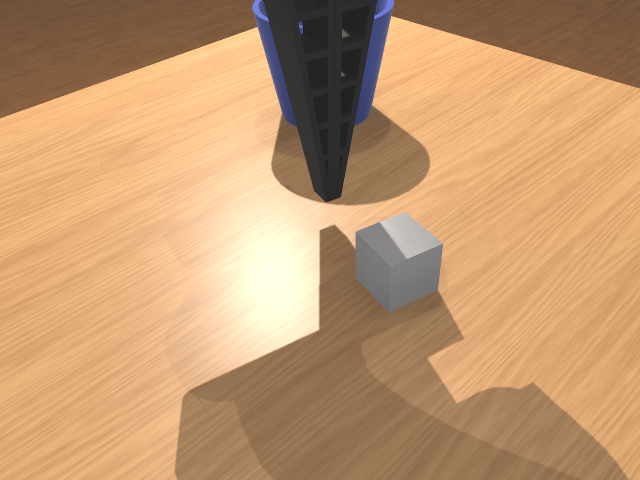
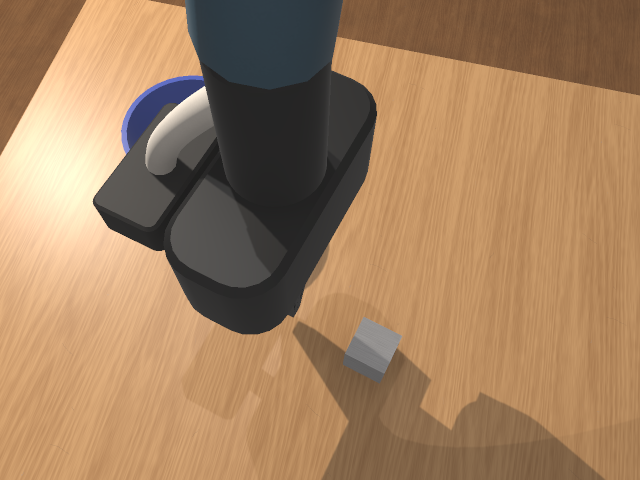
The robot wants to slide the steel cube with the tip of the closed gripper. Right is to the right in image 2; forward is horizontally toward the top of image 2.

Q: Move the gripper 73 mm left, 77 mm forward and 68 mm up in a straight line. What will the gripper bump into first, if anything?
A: The cup
